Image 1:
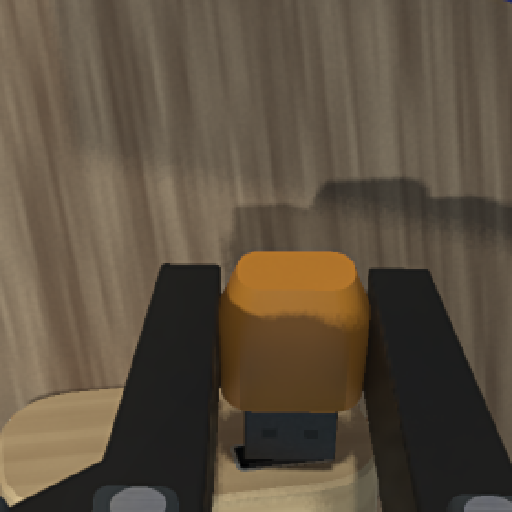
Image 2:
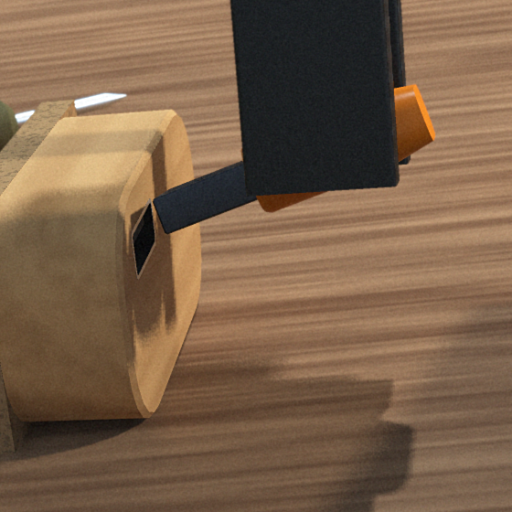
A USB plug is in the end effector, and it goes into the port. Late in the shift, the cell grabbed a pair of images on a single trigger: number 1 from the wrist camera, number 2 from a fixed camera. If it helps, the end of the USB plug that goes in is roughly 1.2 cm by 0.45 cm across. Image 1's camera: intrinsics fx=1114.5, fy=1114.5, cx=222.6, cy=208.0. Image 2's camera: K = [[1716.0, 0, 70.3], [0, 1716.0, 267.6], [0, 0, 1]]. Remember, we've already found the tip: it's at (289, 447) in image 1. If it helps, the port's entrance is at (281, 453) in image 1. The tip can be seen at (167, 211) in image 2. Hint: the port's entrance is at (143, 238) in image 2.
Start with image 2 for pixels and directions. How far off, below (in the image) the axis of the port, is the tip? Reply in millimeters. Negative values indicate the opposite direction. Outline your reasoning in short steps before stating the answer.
Tip at (167, 211), port at (143, 238)
Gap along the axis ≈ 3.3 mm
Pushed straight in, it lands at (140, 213)
Its miss has a component of 24.9 px up in the image
Scale that way ≈ 8.23 px/mm
Offset = 24.9 / 8.23 = 3.0 mm
Answer: -3.0
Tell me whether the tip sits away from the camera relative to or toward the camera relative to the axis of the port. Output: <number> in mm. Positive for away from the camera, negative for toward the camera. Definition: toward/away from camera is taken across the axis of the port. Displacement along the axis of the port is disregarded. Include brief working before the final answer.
Image 2: tip at (167, 211), port at (143, 238)
Image 1: tip at (289, 447), port at (281, 453)
Let g be the gap along the axis, d the offset away from image 2's camera, and s the offset downward in image 2
s ≈ -3.0 mm
In image 2 it looks 3.0 mm out along the axis: 0.98 g + 0.21 d = 3.0
In image 1 it looks 0.9 mm across the axis (right is positive): -1.0 d + 0.08 s = 0.9
Solving: g = 3.3 mm, d = -1.1 mm
Answer: -1.1
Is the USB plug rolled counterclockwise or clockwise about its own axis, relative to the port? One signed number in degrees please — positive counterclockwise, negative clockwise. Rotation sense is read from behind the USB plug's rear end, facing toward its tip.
-12
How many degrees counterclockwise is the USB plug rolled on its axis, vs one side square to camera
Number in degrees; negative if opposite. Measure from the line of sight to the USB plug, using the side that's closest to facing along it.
+3
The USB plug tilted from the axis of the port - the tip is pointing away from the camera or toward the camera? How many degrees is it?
away, 1 degree
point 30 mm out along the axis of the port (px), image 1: (288, 256)
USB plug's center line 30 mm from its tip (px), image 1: (295, 286)
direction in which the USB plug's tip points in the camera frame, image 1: [0.01, 0.76, 0.64]
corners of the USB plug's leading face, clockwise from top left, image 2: (151, 199), (168, 189), (182, 222), (165, 235)
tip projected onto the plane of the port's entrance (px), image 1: (288, 467)
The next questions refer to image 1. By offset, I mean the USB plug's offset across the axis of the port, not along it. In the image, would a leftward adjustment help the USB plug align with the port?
Yes
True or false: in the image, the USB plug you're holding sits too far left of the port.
False
